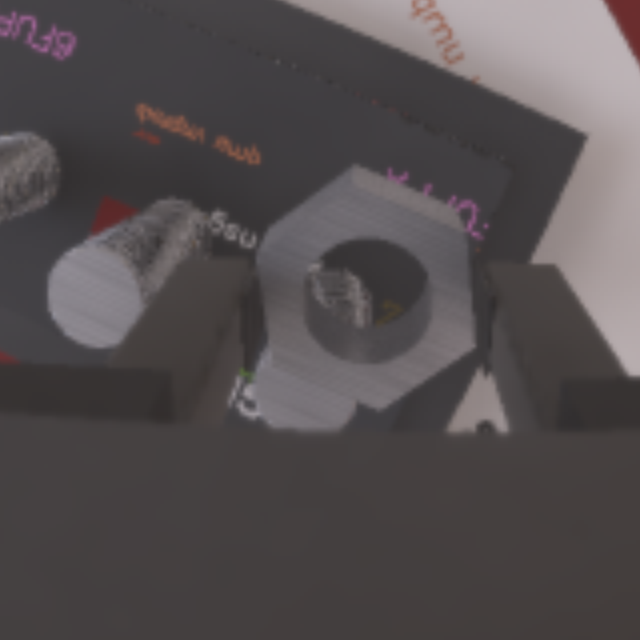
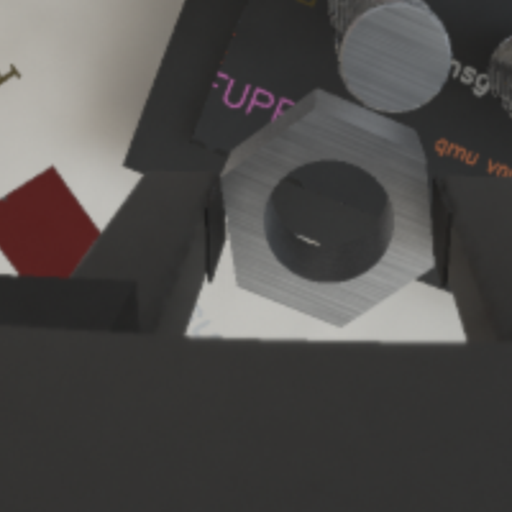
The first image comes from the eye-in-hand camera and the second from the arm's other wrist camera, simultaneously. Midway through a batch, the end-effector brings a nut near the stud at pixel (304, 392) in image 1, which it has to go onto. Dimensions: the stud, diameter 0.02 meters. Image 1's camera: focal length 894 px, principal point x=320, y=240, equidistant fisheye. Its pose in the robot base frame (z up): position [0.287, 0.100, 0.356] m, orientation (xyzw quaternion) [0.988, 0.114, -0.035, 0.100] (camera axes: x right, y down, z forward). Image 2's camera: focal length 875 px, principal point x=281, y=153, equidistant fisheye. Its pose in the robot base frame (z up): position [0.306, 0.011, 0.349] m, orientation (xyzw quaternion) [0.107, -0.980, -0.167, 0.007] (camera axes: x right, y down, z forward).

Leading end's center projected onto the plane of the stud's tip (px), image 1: x=368, y=268
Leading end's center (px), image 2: x=329, y=190
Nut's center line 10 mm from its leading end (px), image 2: x=329, y=208
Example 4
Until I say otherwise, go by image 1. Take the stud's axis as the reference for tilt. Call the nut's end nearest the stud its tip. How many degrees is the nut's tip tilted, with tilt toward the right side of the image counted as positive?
-2.8°
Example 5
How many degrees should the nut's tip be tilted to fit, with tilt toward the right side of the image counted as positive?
2.8°
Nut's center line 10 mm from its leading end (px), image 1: x=367, y=288
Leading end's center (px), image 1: x=367, y=270
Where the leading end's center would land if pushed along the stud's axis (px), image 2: x=329, y=187
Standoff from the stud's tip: 1.5 mm
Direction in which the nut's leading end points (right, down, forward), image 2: [0.06, -0.26, 0.96]
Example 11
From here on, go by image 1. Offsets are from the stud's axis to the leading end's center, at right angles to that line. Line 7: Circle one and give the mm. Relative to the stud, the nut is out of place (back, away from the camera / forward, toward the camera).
Forward, toward the camera, 25.3 mm
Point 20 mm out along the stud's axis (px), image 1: x=291, y=436
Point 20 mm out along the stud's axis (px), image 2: x=410, y=89
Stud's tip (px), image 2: x=396, y=59
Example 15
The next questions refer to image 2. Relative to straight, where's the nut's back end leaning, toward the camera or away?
It's leaning toward the camera.
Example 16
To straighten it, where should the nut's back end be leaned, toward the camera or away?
It should be leaned away from the camera.
